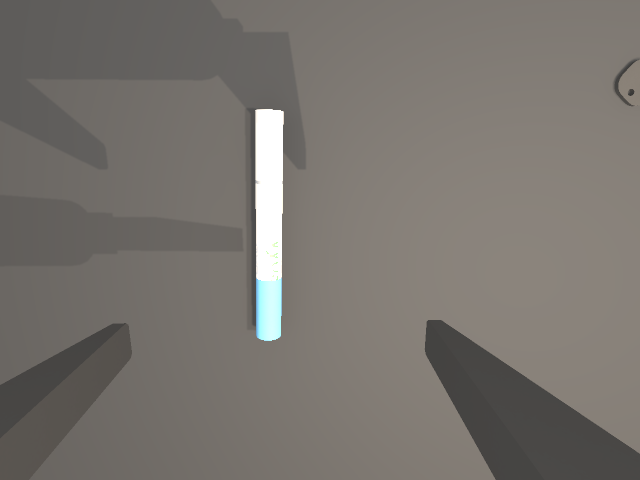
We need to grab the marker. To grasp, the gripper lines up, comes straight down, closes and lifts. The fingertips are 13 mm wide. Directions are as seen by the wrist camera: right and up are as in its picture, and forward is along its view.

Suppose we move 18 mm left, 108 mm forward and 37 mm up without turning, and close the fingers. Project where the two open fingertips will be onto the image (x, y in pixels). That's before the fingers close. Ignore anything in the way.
(189, 232) and (347, 231)

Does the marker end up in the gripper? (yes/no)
yes

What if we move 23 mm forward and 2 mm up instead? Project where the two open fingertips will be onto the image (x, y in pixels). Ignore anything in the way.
(160, 318) and (409, 316)

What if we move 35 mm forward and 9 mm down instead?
(173, 338) and (402, 335)
